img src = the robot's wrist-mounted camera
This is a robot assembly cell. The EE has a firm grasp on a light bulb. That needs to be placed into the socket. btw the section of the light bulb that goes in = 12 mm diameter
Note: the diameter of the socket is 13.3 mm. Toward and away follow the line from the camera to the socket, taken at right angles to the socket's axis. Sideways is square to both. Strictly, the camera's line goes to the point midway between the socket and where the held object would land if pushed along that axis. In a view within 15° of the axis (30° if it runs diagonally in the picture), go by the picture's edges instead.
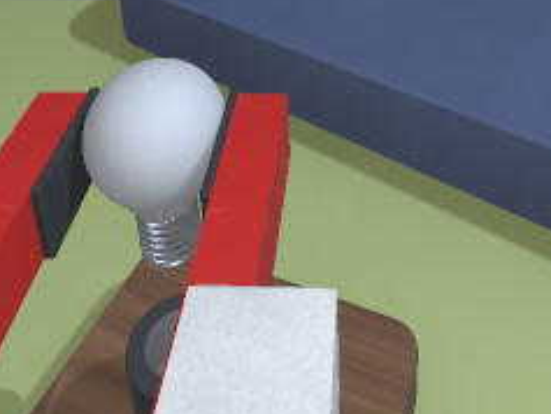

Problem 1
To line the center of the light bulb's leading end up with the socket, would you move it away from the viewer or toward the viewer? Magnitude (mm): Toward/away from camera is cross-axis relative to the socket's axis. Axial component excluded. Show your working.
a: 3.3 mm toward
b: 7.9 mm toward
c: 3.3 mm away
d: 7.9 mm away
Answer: Lower end at (172, 242), socket at (178, 341)
Gap along the axis ≈ 22.3 mm
Pushed straight in, it lands at (182, 323)
Its miss has a component of 15.7 px away from the viewer
Scale that way ≈ 4.72 px/mm
Offset = 15.7 / 4.72 = 3.3 mm
So: a
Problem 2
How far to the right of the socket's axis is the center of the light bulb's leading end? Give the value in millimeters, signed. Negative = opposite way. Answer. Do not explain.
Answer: 1.3
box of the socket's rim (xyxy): [144, 308, 211, 376]
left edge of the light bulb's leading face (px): (141, 251)
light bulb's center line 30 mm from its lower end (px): (155, 117)
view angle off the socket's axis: 36 degrees
